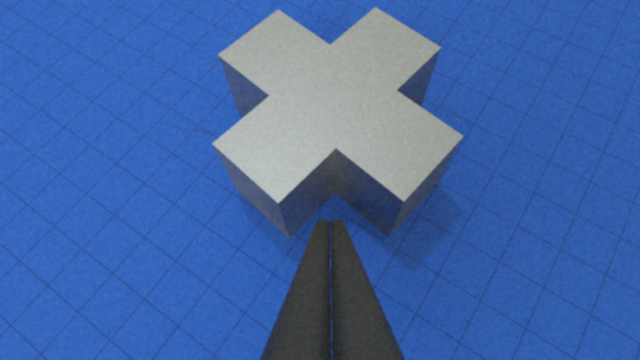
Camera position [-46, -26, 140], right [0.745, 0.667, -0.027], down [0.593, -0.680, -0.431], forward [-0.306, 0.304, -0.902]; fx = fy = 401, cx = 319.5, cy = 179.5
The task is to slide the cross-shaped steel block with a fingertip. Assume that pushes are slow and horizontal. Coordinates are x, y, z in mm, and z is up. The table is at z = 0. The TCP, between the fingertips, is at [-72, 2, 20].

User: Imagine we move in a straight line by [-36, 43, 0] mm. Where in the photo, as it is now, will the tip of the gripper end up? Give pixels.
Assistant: [333, 90]

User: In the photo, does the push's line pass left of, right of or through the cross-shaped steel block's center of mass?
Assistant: Through it

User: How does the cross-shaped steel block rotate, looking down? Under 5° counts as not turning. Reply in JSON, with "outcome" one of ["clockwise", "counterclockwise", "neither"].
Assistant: {"outcome": "neither"}

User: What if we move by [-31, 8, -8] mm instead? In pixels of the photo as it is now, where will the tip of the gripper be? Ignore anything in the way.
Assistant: [278, 171]

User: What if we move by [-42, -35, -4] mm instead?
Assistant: [162, 236]
